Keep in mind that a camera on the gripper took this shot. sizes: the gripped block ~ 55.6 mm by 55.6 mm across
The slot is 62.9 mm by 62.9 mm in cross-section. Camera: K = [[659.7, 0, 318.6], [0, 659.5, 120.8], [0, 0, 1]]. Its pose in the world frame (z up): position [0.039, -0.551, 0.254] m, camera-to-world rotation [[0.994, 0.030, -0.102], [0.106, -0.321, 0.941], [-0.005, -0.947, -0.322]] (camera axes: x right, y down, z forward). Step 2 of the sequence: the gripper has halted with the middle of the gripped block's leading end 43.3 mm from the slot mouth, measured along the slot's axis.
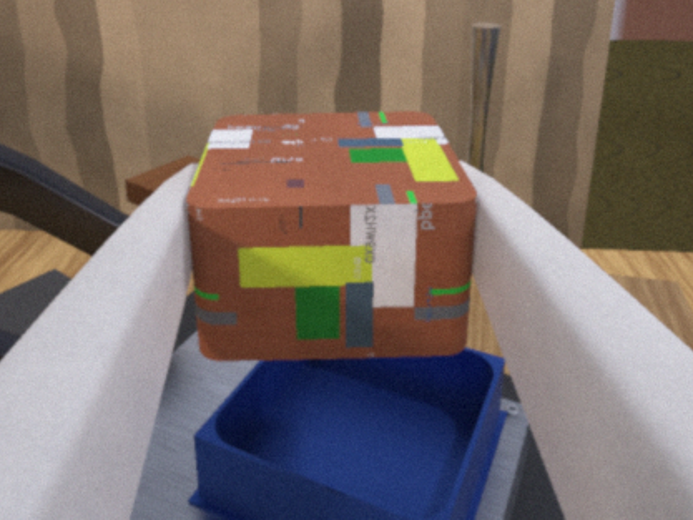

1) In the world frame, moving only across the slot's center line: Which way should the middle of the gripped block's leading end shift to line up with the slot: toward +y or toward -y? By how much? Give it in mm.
13 mm +y
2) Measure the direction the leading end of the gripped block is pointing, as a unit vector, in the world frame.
[0.01, 0.00, -1.00]
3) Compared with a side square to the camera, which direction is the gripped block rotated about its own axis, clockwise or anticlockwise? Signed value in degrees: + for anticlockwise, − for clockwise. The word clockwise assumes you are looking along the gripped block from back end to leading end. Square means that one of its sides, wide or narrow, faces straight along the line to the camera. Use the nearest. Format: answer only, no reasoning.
2
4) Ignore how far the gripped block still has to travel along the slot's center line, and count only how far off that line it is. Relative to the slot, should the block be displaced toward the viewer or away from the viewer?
Away from the viewer
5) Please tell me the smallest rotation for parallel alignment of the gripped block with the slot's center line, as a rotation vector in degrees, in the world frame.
[0, 1, 0]
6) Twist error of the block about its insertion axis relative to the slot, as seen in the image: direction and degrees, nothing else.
counterclockwise 28°
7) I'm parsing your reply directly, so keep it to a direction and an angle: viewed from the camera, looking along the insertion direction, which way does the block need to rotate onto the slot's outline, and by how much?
clockwise 28°
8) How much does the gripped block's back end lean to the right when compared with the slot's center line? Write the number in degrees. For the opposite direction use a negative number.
-1
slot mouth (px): (361, 394)
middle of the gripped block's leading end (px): (329, 282)
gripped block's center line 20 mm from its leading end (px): (328, 207)
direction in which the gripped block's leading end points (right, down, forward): [0.01, 0.95, 0.32]
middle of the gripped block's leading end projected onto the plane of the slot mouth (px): (329, 426)
